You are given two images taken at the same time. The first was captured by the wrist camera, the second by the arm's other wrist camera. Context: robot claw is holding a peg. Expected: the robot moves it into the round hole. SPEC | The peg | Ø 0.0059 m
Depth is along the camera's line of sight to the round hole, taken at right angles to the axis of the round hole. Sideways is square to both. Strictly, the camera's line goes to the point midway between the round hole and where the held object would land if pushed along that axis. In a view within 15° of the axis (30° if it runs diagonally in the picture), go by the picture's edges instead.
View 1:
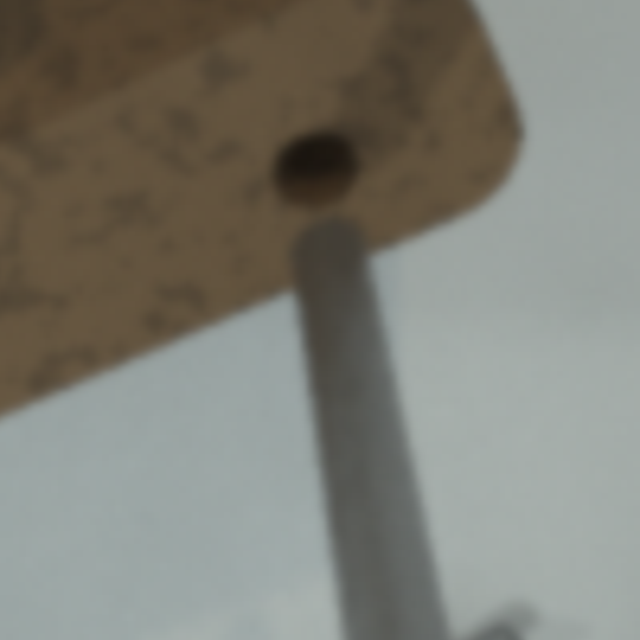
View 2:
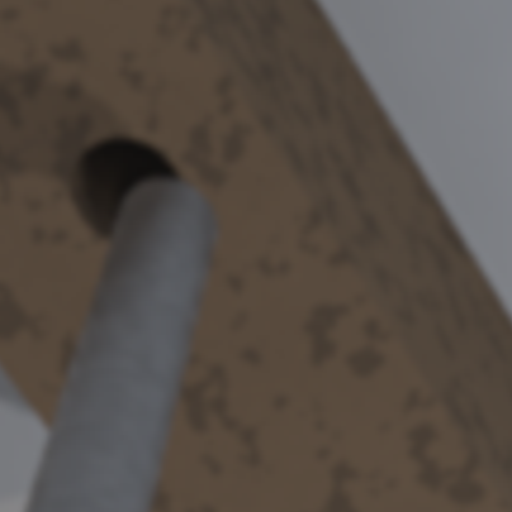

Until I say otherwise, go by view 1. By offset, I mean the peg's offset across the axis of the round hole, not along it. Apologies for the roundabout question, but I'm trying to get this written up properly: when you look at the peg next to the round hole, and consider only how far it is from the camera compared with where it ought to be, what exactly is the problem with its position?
It's too far from the camera
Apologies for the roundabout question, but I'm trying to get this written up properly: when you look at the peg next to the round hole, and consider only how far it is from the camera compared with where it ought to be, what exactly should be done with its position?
Move it closer to the camera
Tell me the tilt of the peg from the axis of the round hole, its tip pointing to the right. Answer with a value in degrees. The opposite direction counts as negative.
4
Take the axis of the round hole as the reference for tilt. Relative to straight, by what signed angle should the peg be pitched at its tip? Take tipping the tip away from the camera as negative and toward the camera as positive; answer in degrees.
+5°
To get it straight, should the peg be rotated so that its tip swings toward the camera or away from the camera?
Toward the camera
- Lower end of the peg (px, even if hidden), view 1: (328, 248)
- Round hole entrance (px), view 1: (315, 170)
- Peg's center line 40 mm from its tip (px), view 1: (386, 581)
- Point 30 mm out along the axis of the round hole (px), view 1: (389, 399)
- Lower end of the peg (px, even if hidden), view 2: (170, 220)
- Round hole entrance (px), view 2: (127, 191)
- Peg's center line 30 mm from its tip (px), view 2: (102, 461)
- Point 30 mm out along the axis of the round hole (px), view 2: (76, 374)
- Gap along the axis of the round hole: 6 mm
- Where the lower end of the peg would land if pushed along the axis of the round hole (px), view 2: (178, 186)
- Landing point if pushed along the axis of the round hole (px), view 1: (314, 205)
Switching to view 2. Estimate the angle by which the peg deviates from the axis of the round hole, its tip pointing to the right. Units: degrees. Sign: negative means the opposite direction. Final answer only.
1
